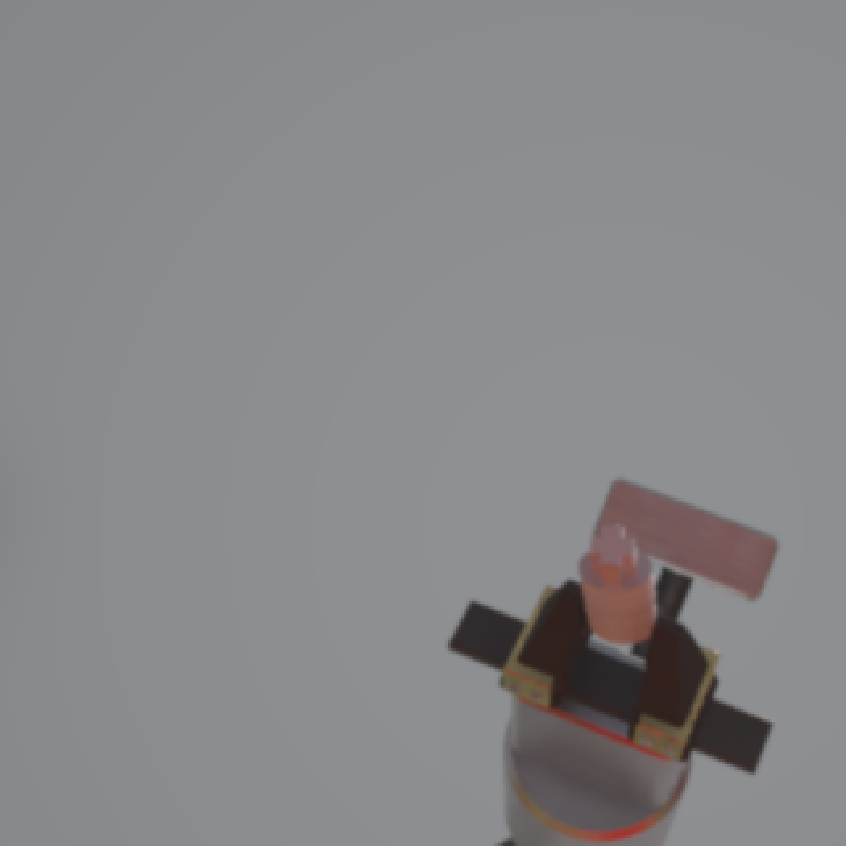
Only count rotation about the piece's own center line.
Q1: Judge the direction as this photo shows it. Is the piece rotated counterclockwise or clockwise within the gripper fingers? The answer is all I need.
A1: counterclockwise
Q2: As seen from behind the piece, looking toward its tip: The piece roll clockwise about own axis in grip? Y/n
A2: yes
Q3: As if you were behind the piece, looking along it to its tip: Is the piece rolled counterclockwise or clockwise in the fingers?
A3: clockwise
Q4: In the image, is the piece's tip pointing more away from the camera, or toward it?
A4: toward
